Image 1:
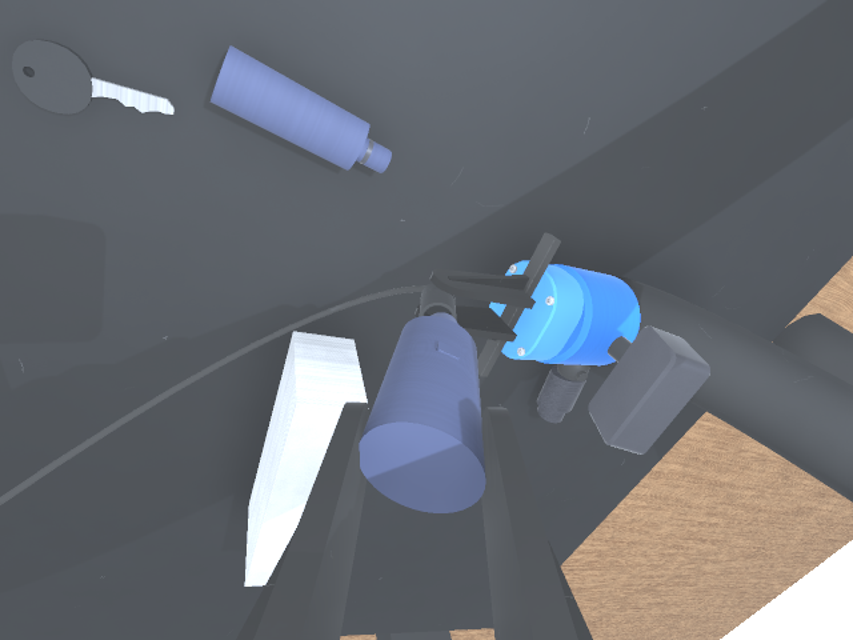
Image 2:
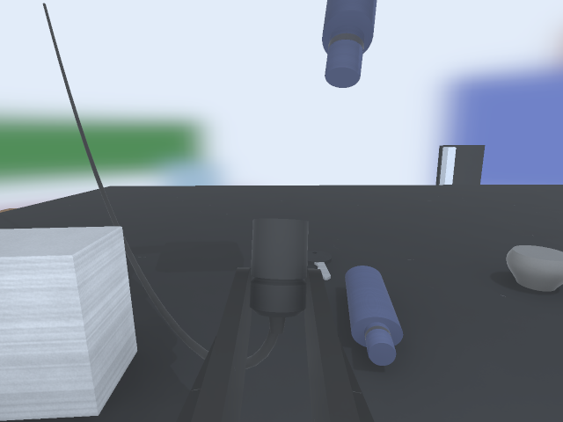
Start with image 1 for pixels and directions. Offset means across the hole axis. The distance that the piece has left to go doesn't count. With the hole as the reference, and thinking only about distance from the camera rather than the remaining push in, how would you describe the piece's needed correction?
Further from the camera
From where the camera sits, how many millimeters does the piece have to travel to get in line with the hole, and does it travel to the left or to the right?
1.4 mm, to the left
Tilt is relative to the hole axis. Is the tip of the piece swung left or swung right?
It's swung right.
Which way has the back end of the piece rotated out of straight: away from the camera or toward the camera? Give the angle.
Toward the camera, 8°
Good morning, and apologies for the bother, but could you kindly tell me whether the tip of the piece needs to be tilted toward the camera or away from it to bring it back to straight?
Toward
